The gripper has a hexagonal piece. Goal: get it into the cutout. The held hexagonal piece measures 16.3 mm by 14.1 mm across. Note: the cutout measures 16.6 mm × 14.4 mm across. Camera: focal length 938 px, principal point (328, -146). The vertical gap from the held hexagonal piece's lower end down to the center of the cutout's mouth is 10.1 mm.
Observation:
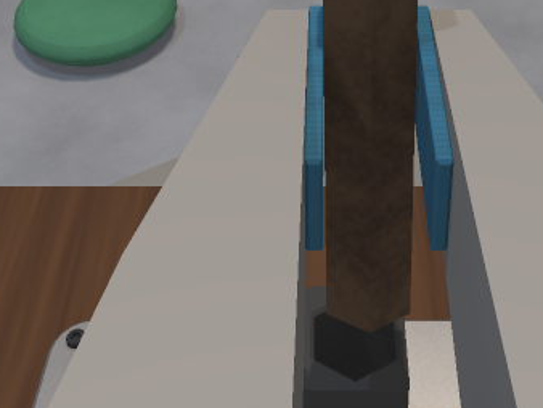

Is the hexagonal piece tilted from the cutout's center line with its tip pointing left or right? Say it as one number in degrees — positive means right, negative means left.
1

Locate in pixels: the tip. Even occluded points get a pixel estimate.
(367, 295)

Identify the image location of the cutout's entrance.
(354, 335)

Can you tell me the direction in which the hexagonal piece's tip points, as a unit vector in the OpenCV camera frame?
[0.01, 0.95, 0.31]

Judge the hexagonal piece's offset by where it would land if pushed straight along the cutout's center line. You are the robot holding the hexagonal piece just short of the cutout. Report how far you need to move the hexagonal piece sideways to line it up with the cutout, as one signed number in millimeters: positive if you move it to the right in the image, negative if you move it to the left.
-2 mm

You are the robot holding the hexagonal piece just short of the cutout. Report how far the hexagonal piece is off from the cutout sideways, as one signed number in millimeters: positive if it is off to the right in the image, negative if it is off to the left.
+2 mm

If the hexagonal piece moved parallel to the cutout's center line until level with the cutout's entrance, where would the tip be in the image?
(366, 335)

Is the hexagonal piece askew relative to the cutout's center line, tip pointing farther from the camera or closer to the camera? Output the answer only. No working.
Closer

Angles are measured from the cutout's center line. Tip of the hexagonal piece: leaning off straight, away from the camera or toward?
Toward

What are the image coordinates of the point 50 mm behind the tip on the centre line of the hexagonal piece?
(369, 38)
